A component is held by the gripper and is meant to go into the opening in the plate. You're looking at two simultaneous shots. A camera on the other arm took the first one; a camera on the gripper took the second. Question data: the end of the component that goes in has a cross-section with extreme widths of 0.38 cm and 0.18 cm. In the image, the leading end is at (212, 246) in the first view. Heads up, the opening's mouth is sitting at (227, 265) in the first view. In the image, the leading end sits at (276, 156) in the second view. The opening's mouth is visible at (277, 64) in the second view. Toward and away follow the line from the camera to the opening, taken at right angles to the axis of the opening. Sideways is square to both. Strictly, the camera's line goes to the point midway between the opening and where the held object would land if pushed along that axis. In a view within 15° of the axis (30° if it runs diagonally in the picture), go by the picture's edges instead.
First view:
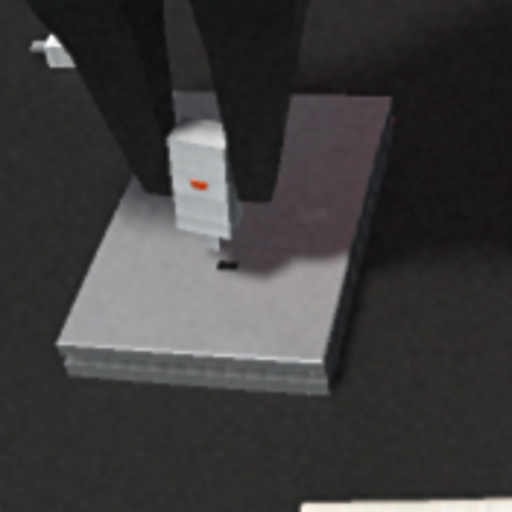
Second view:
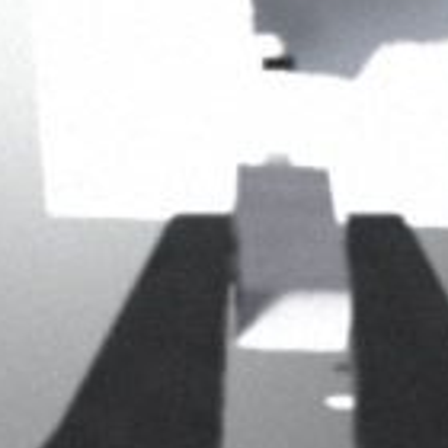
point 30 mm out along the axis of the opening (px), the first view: (201, 154)
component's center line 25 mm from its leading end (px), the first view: (204, 147)
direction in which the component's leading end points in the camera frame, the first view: [-0.13, 0.73, 0.67]
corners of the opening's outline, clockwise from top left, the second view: (260, 56), (294, 56), (294, 72), (260, 71)
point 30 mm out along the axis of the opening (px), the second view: (262, 216)
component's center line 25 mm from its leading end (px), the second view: (290, 296)
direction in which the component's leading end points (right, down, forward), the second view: [-0.07, -0.39, 0.92]
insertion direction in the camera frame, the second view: [0.05, -0.41, 0.91]
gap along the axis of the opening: 11 mm
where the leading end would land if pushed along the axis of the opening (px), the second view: (281, 103)
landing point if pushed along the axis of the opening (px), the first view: (222, 285)

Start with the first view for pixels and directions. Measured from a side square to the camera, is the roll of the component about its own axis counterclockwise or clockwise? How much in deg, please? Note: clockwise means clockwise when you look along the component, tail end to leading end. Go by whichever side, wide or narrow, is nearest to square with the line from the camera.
Can't tell exactly from this view: somewhere between 59° clockwise and 4° clockwise. A closer look or another angle would help.

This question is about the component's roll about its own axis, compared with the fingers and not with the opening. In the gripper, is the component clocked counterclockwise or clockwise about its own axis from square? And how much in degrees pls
Unclear from this view: somewhere between 30° clockwise and 2° clockwise. A closer look or another angle would help.

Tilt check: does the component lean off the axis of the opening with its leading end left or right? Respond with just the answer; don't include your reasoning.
left

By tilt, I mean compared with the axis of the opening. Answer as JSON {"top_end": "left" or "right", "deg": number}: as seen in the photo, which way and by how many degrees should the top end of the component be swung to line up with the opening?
{"top_end": "left", "deg": 6}

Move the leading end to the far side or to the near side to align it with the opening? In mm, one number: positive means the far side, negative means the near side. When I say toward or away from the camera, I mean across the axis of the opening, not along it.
6

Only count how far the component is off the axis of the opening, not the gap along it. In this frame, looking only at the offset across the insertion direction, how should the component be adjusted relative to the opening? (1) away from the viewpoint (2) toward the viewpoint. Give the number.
1

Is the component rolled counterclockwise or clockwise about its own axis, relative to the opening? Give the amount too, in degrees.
Unclear from this view: somewhere between 27° clockwise and 1° counterclockwise. A closer look or another angle would help.

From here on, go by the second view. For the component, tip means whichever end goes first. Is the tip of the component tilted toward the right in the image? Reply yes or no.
no

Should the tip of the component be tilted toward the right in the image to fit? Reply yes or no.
yes

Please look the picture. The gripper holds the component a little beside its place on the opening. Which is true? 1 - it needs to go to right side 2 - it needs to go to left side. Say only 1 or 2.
2

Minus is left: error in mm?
1 mm
